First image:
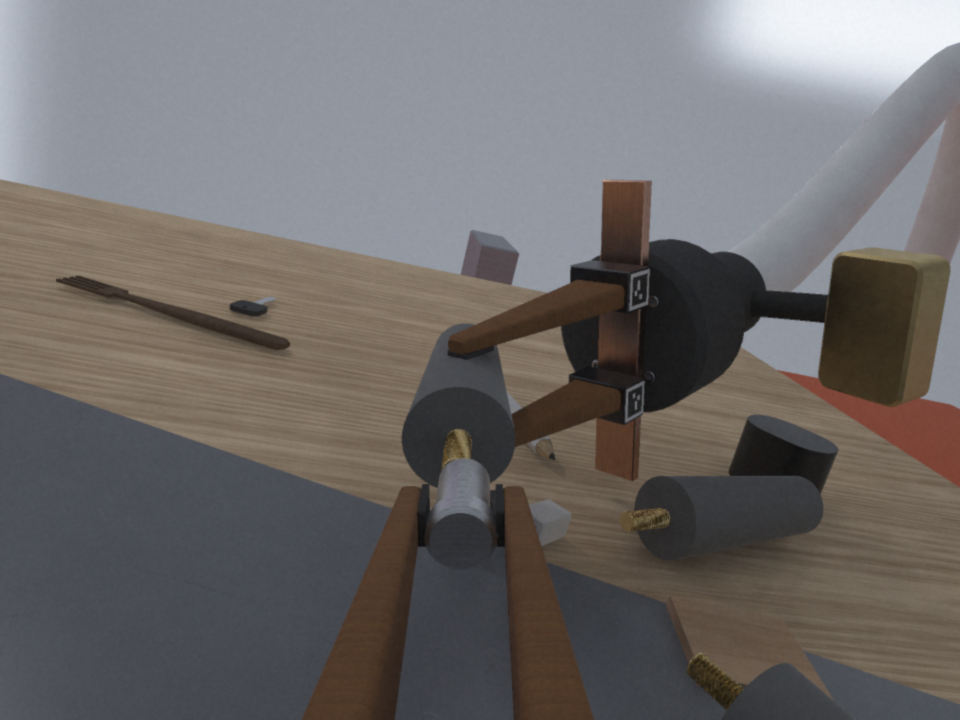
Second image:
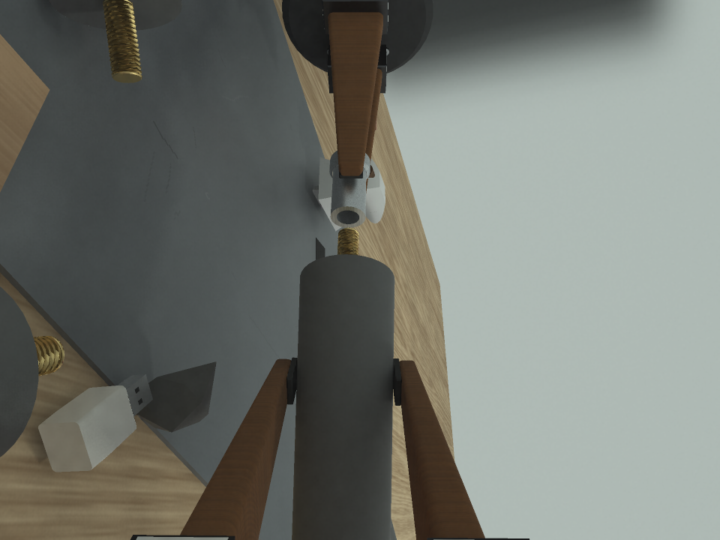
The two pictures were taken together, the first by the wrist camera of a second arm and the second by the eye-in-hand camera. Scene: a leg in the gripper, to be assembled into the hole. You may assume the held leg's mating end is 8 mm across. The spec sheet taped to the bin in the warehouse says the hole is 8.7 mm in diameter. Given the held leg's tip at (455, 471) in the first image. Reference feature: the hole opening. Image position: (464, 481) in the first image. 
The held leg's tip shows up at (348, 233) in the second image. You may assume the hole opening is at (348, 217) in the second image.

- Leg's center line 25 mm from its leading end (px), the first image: (458, 435)
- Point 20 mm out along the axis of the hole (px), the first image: (466, 451)
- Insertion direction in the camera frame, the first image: [-0.01, 0.28, -0.96]
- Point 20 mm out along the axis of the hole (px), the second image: (346, 261)
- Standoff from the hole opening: 5.7 mm
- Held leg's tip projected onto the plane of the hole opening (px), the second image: (348, 221)
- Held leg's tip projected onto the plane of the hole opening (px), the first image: (454, 481)

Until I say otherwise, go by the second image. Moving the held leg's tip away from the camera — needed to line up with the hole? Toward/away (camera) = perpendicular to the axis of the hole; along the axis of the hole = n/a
No

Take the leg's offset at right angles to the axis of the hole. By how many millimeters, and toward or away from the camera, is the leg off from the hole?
2.5 mm away from the camera.

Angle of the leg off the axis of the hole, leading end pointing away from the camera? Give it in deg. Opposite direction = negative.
0
